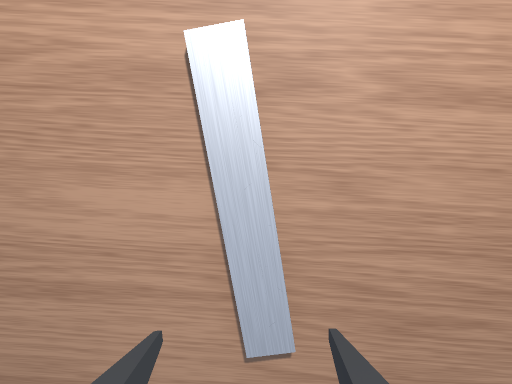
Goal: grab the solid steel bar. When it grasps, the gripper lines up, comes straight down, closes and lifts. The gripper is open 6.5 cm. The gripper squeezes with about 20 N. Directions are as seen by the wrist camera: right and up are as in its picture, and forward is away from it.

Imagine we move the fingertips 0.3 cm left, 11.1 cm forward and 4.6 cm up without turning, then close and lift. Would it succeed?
Yes.

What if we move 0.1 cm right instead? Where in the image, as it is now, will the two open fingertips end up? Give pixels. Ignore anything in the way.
[165, 335] and [331, 333]
